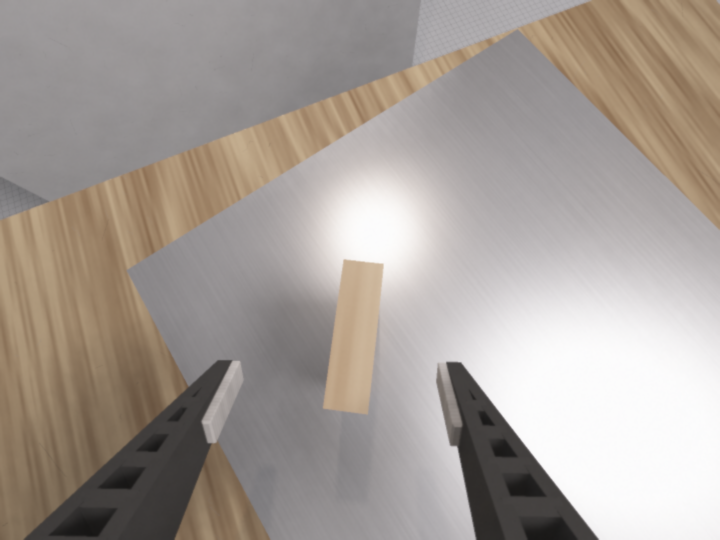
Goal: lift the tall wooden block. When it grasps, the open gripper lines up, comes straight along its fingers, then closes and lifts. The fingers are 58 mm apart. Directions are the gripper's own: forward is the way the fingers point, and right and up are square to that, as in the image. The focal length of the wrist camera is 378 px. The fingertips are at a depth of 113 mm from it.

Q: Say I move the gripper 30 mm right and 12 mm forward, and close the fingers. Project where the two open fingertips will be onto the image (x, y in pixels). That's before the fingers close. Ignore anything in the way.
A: [345, 346] and [525, 347]

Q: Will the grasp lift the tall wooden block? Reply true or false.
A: false
